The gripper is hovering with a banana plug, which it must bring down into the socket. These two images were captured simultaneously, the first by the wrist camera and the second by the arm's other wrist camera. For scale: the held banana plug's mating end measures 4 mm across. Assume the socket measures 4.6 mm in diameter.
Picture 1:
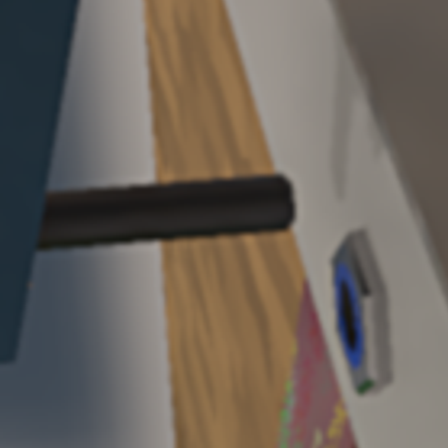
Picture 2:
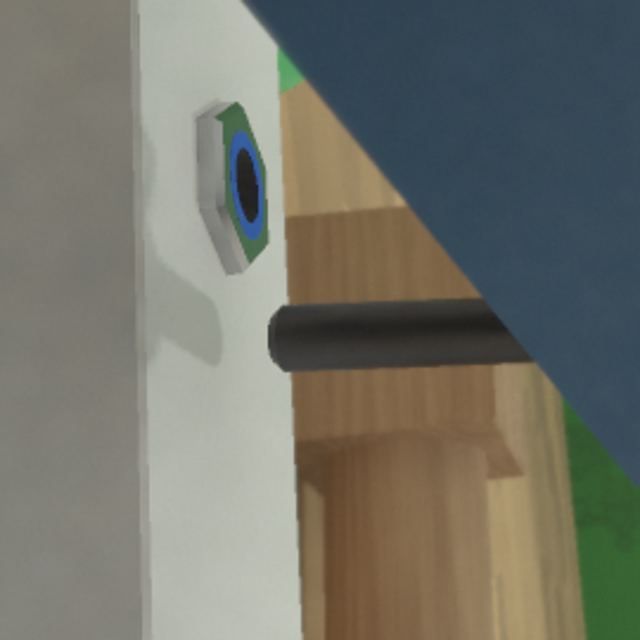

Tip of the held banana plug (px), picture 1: (293, 201)
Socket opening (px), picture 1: (348, 315)
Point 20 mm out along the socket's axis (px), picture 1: (27, 356)
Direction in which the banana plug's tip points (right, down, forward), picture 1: [1.00, -0.08, 0.00]
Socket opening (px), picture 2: (246, 185)
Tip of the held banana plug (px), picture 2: (274, 338)
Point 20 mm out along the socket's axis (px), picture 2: (580, 153)
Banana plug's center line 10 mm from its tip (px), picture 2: (448, 332)
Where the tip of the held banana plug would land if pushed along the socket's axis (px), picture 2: (248, 341)
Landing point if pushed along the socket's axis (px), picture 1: (314, 199)

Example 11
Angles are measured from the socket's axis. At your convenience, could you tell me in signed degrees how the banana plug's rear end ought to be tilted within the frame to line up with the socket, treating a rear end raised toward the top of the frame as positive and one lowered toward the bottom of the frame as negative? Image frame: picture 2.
+4°

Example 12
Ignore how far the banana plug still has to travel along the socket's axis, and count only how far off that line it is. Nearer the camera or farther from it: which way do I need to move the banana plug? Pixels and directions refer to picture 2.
Farther from it.
